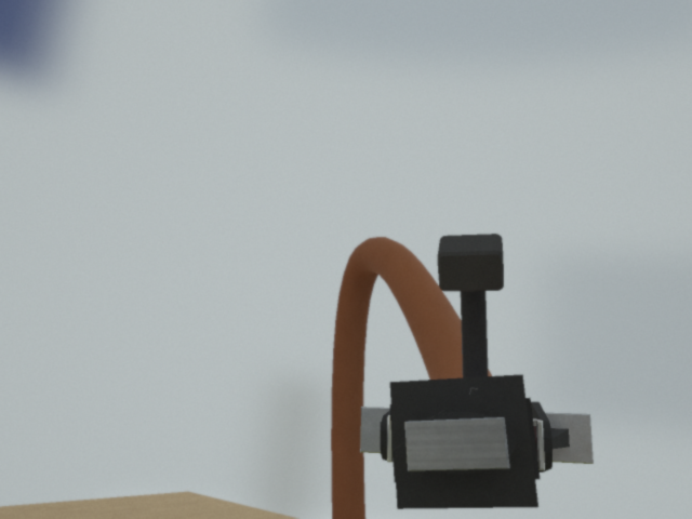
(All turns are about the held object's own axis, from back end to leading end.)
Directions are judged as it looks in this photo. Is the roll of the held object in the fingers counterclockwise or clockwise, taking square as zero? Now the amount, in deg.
4 degrees counterclockwise

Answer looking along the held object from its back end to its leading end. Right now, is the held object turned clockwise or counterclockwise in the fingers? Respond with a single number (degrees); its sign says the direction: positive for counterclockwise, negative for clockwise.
-4

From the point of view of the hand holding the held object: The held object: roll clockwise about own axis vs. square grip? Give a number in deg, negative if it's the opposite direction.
4
